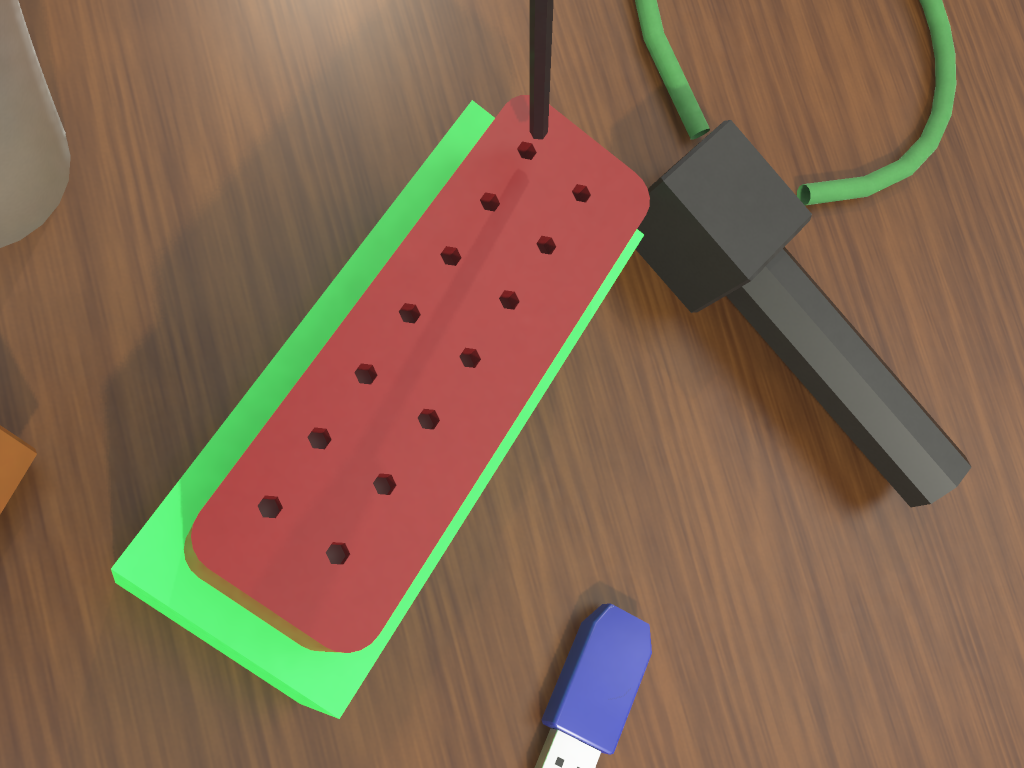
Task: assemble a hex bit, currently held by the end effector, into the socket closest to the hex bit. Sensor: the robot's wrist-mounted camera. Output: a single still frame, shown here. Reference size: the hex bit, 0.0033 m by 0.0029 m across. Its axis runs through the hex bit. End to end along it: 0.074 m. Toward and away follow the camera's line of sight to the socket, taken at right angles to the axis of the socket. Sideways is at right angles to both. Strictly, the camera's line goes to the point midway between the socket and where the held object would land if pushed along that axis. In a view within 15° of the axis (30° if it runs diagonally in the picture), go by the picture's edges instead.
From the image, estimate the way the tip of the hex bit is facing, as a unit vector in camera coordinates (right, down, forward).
[0.02, 0.19, 0.98]
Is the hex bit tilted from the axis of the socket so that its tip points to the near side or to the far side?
far side
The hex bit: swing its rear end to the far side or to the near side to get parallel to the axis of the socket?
far side
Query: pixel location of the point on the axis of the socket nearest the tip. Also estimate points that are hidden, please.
[539, 134]
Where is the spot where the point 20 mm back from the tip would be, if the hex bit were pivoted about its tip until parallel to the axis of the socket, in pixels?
[583, 75]
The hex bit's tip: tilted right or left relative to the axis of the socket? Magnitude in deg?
14.9 degrees right
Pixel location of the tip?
[538, 132]
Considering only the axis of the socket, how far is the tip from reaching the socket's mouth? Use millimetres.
7 mm
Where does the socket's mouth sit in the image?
[526, 150]
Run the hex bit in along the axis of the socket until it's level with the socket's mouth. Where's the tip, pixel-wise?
[525, 148]
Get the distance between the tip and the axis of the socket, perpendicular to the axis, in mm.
1
